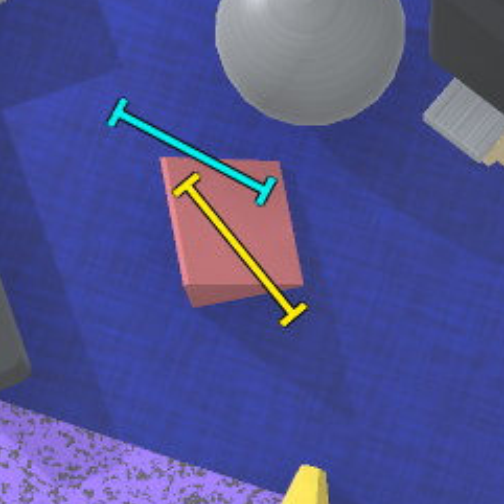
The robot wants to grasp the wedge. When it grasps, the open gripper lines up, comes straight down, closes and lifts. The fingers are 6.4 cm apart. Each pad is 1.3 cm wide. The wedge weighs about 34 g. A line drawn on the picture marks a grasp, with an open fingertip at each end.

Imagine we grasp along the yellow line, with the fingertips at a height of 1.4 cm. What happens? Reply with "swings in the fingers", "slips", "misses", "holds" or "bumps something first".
bumps something first
